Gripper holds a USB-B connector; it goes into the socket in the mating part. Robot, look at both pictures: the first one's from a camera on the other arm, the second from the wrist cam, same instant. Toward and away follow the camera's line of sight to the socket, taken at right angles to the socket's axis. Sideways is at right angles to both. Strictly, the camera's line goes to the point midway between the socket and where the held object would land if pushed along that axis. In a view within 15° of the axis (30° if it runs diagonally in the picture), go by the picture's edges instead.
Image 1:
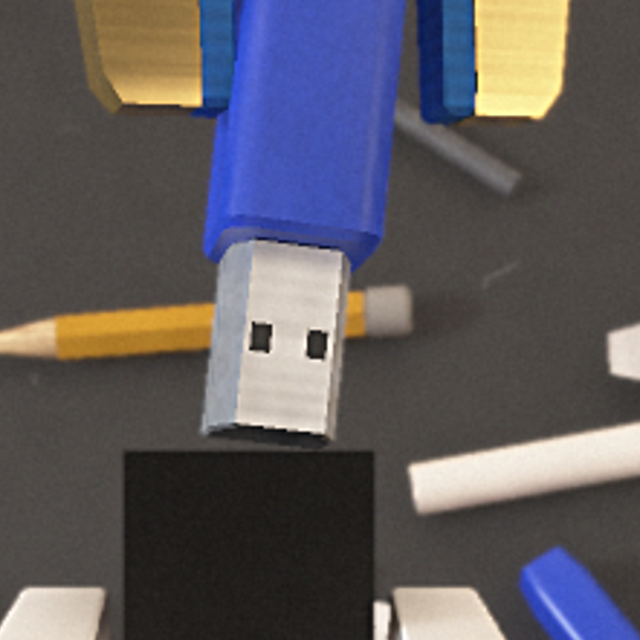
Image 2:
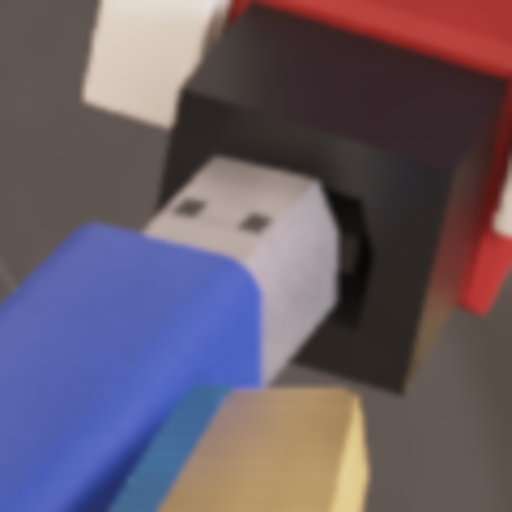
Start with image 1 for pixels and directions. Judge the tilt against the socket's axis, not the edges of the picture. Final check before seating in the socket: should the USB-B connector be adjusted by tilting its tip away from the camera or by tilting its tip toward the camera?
It should be adjusted by tilting its tip 5.3° away from the camera.
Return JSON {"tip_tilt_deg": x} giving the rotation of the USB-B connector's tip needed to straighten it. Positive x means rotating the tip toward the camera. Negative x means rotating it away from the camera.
{"tip_tilt_deg": -5.3}
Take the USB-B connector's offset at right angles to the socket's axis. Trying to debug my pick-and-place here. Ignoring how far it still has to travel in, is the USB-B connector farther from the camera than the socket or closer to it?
Closer
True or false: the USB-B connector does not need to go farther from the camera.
False
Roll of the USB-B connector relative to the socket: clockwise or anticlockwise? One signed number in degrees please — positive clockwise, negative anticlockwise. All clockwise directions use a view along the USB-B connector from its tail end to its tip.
-7.9
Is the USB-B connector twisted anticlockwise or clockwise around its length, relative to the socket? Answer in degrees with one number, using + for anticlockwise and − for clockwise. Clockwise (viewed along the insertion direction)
7.9
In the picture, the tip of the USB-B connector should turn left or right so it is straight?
right
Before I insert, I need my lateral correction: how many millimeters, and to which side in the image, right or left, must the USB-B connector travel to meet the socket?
1.4 mm, left
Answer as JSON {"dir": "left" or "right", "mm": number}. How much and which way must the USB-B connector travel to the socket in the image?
{"dir": "left", "mm": 1.4}
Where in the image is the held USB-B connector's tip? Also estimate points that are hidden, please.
(269, 438)
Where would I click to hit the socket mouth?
(247, 451)
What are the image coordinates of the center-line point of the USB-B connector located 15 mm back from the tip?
(293, 209)
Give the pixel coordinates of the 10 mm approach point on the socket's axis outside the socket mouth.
(247, 297)
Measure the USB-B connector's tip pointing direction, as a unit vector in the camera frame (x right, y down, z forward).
[-0.10, 0.99, -0.10]
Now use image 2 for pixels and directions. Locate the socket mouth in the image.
(293, 245)
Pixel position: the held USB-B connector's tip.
(267, 225)
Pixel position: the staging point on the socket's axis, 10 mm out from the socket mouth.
(237, 328)
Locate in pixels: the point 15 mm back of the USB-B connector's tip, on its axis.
(142, 365)
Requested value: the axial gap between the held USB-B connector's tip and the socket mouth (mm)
0.8
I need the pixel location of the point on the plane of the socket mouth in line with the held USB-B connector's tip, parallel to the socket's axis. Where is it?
(272, 218)
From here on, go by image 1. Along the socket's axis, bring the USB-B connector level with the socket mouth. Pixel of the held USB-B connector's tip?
(269, 451)
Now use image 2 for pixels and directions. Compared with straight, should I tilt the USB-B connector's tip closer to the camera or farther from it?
Farther from the camera.
